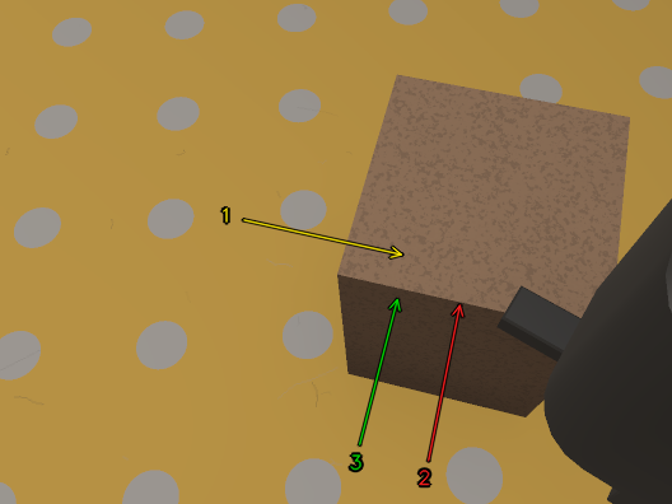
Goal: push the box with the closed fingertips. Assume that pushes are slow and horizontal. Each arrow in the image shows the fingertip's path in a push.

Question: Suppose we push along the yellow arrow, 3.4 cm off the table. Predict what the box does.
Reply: It slides along with almost no turn.
